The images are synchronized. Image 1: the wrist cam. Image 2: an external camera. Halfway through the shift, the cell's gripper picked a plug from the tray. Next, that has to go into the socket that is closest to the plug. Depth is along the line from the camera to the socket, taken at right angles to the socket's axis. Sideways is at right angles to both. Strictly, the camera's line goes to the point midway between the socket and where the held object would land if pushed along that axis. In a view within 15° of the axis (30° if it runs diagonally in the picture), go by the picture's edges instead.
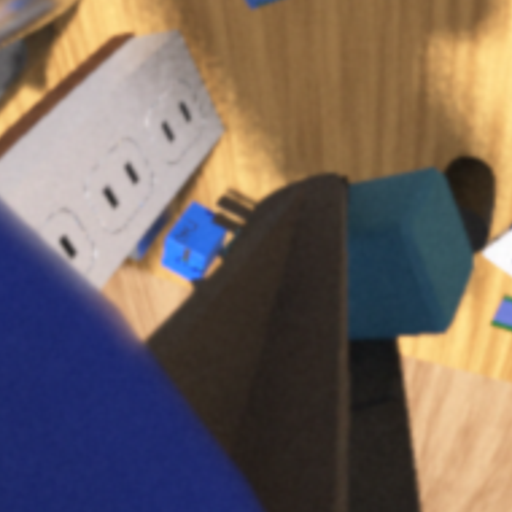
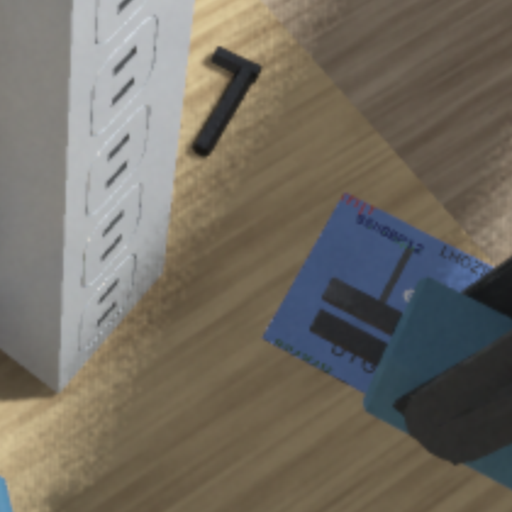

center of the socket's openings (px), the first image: [56, 261]
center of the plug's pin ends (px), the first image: [208, 275]
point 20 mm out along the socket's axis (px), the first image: [99, 267]
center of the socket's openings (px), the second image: [117, 160]
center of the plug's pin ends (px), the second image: [320, 303]
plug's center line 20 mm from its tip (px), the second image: [399, 344]
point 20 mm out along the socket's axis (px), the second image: [183, 207]
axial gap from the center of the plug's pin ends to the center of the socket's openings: 59.0 mm
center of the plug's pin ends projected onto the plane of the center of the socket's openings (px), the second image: [119, 162]
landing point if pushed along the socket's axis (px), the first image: [58, 255]
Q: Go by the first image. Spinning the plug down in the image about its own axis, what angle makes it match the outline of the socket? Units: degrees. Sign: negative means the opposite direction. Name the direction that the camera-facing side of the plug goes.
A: 10
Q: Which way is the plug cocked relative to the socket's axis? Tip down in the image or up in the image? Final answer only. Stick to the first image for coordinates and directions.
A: down
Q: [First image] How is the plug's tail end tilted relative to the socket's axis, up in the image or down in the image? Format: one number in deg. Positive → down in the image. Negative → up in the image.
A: -8
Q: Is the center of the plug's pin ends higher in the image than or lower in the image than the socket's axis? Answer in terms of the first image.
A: higher
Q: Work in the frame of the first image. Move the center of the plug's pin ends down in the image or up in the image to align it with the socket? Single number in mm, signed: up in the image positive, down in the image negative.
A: -1.8
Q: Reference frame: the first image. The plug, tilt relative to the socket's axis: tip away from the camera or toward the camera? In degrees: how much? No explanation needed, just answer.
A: away, 6°
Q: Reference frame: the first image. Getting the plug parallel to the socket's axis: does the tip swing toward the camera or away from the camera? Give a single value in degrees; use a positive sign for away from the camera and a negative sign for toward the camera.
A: -6
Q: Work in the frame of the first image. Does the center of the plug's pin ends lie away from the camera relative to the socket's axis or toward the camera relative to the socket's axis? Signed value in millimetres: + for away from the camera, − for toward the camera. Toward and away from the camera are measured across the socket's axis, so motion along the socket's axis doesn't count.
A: 0.4
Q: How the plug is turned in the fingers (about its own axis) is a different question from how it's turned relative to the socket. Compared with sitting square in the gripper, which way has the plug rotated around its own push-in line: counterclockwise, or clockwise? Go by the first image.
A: It has rotated counterclockwise, by 6 degrees.
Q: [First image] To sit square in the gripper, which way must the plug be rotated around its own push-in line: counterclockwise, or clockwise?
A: It must be rotated clockwise, by 6 degrees.
